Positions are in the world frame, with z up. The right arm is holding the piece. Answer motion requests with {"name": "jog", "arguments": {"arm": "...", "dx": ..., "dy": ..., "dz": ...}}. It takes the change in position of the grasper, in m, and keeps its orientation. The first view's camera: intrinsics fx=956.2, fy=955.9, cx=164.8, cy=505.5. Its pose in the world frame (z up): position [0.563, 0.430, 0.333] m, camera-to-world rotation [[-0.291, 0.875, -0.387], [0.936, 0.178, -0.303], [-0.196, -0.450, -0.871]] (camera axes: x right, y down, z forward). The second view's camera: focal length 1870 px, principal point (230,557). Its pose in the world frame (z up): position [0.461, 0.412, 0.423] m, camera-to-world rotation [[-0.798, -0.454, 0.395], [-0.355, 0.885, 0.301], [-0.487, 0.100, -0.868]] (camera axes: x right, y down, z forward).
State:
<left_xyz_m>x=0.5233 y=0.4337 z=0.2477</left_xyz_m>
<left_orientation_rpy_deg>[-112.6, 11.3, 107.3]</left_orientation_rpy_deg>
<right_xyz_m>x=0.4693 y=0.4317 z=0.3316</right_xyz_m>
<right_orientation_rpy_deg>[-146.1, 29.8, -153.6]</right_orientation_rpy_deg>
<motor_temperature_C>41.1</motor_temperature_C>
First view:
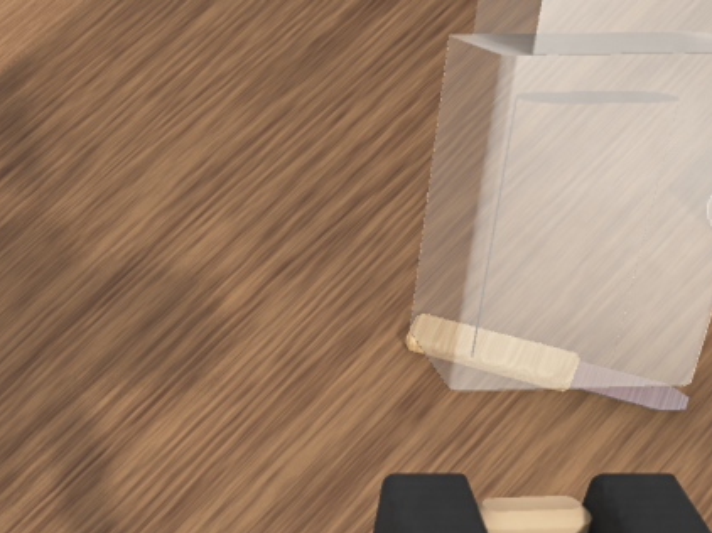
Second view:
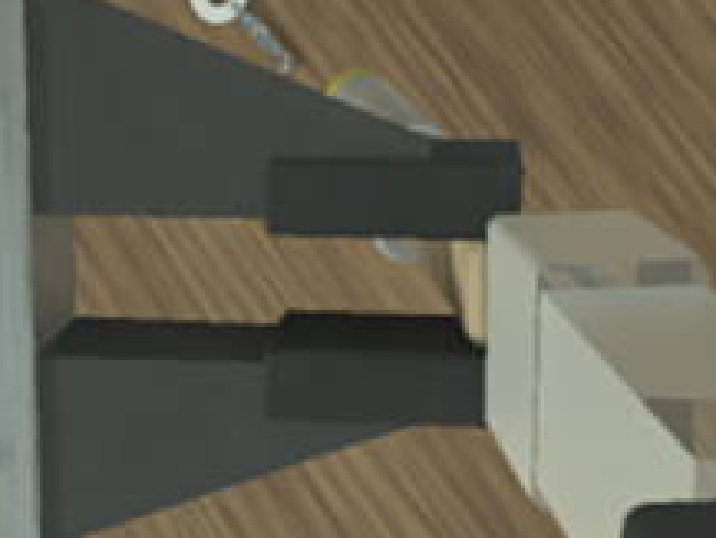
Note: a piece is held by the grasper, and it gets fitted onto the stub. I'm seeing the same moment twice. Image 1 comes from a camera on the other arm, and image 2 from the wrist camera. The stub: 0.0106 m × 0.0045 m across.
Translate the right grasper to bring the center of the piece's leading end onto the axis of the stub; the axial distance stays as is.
{"name": "jog", "arguments": {"arm": "right", "dx": 0.0034, "dy": 0.0015, "dz": 0.0022}}
